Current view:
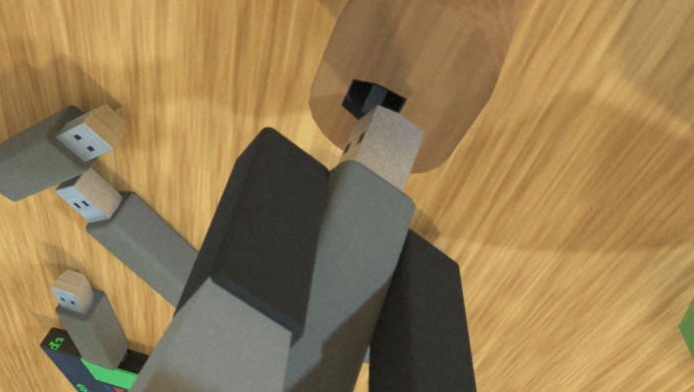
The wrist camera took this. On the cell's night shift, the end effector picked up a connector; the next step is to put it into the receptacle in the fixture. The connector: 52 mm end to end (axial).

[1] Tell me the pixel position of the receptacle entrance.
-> (372, 104)

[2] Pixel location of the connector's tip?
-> (387, 127)

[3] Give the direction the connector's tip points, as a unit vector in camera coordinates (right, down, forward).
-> [0.29, -0.77, 0.58]

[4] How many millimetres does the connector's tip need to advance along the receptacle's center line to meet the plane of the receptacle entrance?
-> 3.3 mm

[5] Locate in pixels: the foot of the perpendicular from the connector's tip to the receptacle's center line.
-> (364, 120)

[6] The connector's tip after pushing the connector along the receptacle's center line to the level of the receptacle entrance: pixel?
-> (395, 111)

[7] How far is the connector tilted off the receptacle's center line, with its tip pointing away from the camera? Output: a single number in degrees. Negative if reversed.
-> -3

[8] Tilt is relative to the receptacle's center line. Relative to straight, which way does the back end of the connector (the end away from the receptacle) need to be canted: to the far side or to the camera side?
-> Camera side

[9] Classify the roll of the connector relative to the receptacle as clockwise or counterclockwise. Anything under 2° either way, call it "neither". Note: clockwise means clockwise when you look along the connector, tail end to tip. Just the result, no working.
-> Clockwise

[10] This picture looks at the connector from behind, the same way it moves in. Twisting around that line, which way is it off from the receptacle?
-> Clockwise.

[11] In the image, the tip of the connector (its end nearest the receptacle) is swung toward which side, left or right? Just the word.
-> left

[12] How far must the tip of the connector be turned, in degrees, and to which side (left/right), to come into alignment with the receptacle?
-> 2 degrees, right
